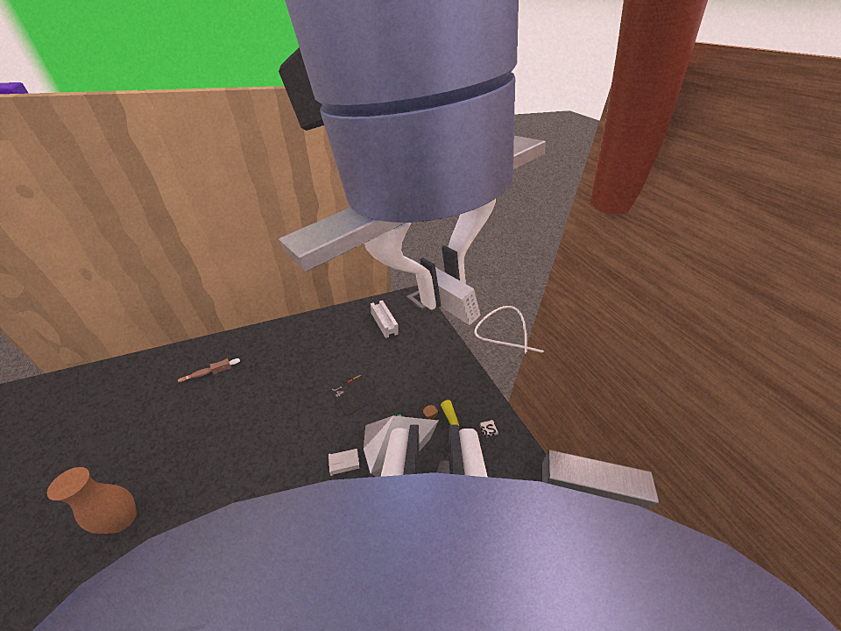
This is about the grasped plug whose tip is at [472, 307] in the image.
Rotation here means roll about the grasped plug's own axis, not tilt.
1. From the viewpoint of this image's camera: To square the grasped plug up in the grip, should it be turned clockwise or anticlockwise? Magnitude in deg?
Clockwise, 11°
